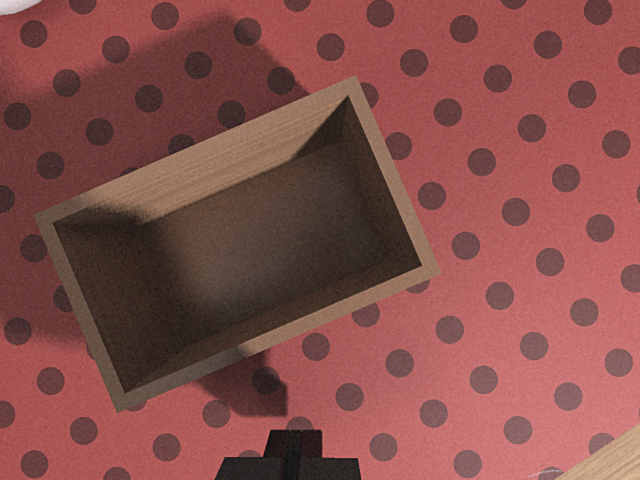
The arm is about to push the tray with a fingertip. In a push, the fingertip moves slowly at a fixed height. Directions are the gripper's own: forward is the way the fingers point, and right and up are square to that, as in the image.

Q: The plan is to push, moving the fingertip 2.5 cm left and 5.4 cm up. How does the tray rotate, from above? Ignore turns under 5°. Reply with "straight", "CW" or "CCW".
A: CW

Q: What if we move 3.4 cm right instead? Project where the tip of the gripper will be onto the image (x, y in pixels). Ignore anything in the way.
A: [390, 447]
